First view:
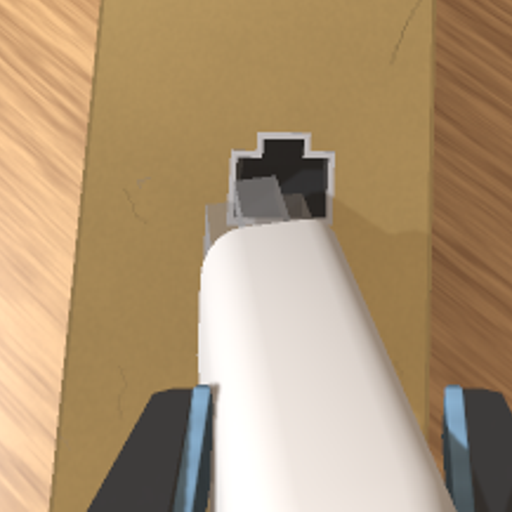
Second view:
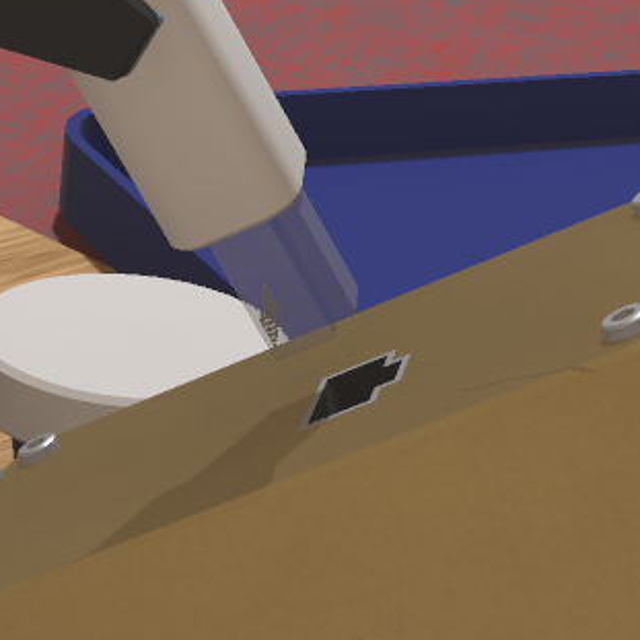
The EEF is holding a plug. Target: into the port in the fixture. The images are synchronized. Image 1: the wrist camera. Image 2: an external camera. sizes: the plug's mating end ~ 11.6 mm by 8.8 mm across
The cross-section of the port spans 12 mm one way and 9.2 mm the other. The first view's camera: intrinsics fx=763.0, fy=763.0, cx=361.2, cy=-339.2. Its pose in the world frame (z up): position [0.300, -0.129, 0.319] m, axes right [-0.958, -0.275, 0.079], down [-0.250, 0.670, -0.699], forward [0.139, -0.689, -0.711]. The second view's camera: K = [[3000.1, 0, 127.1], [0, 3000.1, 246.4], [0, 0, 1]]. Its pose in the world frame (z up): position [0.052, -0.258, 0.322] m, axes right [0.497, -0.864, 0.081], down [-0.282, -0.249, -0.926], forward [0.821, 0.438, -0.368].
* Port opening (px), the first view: (281, 187)
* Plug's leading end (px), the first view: (253, 228)
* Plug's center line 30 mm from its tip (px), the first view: (296, 406)
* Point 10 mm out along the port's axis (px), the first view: (278, 227)
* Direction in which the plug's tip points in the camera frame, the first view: [-0.25, 0.21, 0.95]
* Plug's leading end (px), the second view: (309, 320)
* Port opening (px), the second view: (348, 389)
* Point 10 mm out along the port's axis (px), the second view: (304, 304)
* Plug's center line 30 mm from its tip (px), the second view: (170, 79)
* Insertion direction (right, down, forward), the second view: [0.46, 0.86, 0.21]
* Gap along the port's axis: 7 mm
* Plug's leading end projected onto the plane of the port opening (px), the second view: (341, 383)
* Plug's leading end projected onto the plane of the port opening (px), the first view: (257, 198)

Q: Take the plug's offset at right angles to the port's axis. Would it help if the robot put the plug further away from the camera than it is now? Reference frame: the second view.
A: No

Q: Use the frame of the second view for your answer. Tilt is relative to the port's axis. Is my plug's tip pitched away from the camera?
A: Yes.

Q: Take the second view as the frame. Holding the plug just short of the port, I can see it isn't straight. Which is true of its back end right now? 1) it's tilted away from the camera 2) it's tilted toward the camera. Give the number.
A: 2

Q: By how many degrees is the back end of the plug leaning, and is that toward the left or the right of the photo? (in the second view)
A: 2.3°, toward the left.

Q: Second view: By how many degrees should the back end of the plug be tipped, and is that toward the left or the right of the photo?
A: 2.3°, toward the right.

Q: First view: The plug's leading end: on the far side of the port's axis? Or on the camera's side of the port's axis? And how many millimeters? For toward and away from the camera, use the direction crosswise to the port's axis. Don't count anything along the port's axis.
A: Far side, 1 mm
